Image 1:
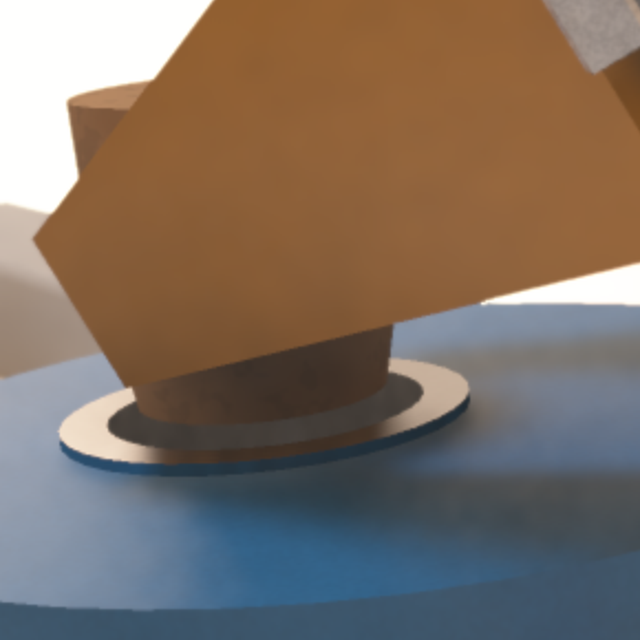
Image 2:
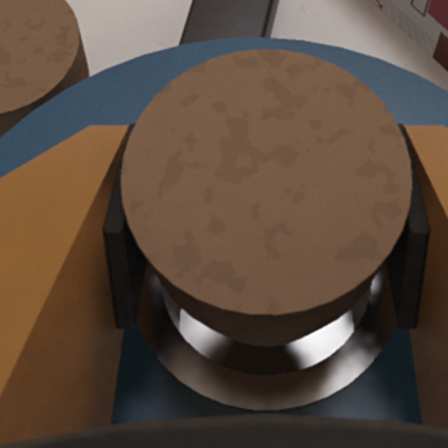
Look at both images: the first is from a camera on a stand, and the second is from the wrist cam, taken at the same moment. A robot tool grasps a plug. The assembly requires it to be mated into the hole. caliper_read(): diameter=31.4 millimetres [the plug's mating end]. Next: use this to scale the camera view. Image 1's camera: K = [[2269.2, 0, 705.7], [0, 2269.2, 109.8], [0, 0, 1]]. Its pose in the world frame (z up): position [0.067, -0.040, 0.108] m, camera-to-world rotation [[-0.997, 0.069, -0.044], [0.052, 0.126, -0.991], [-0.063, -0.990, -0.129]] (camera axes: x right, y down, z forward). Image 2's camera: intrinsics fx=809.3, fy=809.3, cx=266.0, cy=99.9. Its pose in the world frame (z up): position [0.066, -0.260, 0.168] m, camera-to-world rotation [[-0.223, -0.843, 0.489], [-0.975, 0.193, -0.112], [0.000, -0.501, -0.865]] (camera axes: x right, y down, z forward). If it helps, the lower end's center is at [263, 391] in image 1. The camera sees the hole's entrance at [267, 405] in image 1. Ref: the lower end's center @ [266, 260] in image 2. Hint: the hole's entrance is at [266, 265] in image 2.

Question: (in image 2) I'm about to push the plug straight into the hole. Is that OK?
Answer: Yes. It's lined up and straight, so slide it straight in.
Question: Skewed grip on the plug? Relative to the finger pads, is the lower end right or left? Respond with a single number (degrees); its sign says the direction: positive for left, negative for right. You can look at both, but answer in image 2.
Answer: 0
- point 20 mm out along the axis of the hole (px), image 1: [249, 213]
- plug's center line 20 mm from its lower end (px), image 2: [266, 208]
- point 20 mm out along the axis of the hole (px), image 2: [266, 214]
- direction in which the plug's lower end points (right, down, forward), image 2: [0.00, 0.50, 0.87]
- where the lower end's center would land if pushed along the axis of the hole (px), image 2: [266, 263]
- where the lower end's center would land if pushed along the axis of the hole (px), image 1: [264, 405]
